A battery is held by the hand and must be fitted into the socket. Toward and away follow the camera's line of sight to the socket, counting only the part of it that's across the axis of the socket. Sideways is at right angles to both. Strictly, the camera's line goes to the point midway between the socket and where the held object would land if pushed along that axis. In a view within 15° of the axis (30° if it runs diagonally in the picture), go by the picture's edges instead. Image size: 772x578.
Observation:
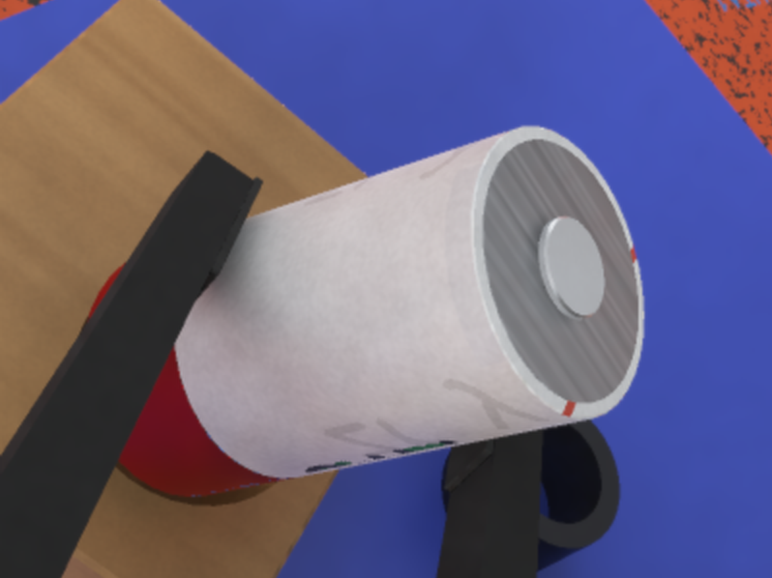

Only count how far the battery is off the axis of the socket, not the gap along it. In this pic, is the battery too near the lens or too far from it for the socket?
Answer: Too near

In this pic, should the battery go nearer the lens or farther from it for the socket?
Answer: Farther

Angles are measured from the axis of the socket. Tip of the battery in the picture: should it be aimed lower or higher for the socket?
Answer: lower

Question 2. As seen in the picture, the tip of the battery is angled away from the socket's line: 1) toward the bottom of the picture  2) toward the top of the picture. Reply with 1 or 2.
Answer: 2

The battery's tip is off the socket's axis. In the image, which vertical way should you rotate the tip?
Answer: Down

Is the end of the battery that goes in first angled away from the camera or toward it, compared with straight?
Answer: toward
